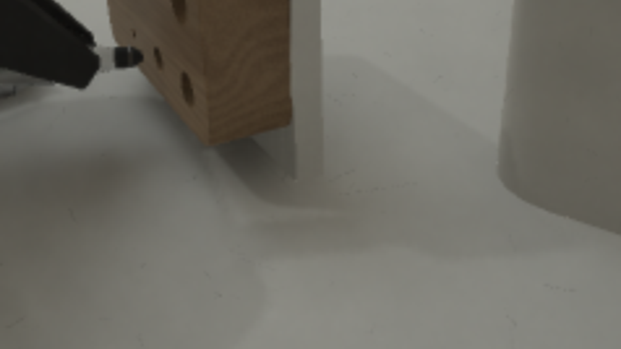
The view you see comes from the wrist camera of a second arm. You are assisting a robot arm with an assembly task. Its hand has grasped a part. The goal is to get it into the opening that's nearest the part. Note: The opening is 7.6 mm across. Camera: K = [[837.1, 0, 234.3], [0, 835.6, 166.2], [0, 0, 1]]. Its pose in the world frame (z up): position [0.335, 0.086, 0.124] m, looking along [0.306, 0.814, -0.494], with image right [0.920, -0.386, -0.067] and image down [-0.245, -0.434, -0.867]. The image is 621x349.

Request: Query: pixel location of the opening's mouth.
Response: [158, 59]
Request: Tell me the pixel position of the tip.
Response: [142, 56]
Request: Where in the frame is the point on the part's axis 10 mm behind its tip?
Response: [109, 58]
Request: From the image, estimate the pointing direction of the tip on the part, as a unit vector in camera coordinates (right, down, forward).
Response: [0.97, -0.11, 0.21]
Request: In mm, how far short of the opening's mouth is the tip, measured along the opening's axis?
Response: 3.6 mm
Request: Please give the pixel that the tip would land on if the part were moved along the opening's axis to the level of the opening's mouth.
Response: [153, 53]
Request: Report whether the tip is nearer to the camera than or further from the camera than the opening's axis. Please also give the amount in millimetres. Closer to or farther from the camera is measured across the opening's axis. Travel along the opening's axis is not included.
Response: Can't tell exactly from this view: probably between 4.0 mm nearer and 9.0 mm further. A closer look or another angle would help.
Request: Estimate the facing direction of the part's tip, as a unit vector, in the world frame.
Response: [0.98, -0.16, -0.08]
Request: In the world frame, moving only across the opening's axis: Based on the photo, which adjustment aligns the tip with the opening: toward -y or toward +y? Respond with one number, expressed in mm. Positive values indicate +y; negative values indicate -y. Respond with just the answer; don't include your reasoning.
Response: -4.8
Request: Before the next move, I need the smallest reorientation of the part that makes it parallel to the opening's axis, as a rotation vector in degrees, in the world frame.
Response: [0, -4, 9]
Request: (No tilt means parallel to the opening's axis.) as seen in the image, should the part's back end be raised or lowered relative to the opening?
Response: it should be lowered.
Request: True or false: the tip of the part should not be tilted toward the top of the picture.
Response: False
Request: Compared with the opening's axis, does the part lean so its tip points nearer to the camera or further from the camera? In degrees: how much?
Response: Unclear from this view: somewhere between 14° nearer and 15° further. I'd look again from closer, or from another side.
